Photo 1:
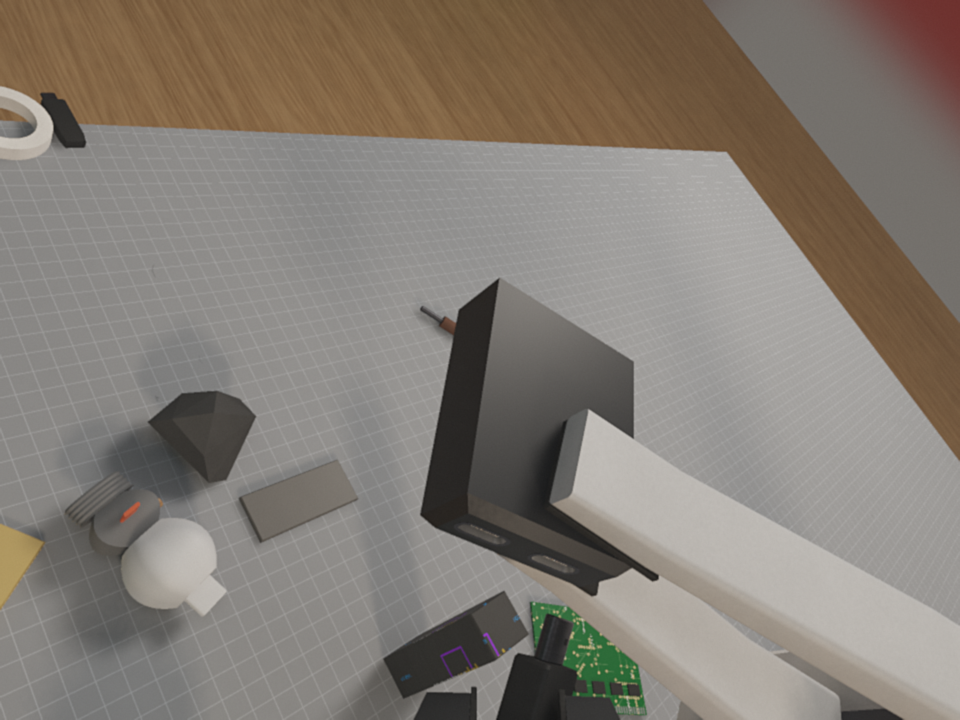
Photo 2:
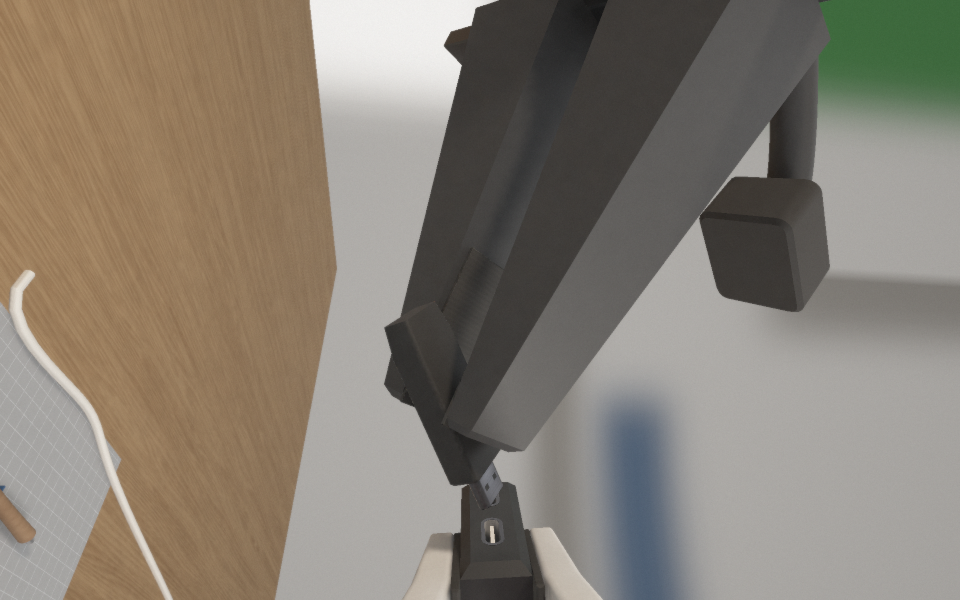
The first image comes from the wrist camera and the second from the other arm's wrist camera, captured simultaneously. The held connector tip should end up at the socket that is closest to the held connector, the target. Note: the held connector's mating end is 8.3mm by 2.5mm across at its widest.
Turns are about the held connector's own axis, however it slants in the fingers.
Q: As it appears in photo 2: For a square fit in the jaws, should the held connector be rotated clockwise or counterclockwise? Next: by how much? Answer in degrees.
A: Clockwise, 27°
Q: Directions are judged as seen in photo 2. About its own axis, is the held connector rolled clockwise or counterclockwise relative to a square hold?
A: Counterclockwise
